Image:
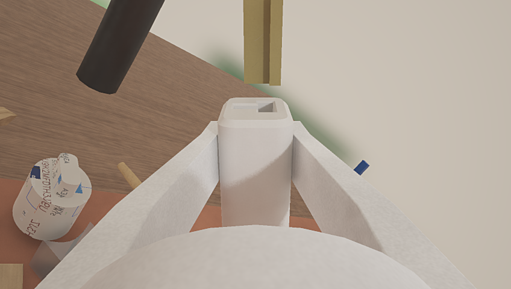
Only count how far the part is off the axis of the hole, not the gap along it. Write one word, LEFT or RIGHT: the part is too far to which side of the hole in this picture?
RIGHT
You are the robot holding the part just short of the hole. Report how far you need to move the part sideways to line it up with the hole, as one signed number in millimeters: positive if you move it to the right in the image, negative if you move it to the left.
-3.5 mm
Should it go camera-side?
Yes.
